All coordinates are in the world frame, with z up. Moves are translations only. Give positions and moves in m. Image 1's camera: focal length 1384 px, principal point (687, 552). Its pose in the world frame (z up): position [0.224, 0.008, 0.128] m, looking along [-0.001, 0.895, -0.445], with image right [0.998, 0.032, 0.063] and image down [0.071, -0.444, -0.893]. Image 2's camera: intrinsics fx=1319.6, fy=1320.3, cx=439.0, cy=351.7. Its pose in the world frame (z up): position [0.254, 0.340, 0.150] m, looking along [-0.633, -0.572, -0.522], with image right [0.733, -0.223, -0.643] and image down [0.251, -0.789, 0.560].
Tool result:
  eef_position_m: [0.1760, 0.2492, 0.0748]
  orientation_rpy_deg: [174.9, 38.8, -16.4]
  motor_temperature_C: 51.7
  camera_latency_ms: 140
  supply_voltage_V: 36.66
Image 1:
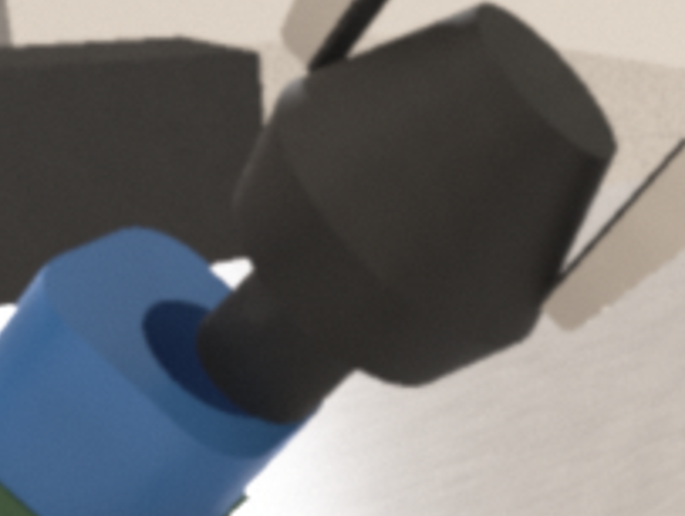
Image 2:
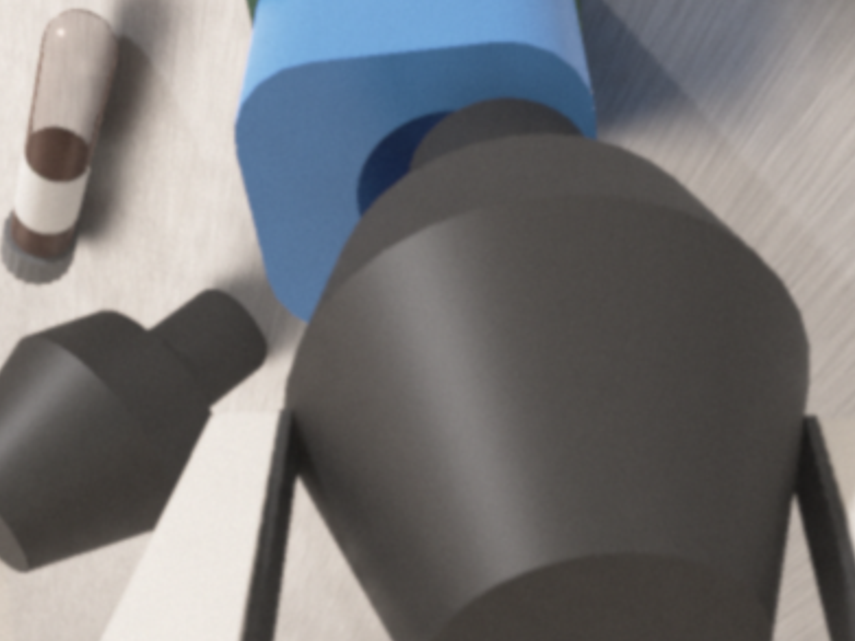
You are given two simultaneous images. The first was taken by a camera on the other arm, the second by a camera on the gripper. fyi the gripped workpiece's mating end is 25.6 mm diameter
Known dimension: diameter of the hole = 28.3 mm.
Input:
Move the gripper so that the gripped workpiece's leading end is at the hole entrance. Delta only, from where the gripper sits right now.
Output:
[-0.0060, -0.0029, 0.0033]
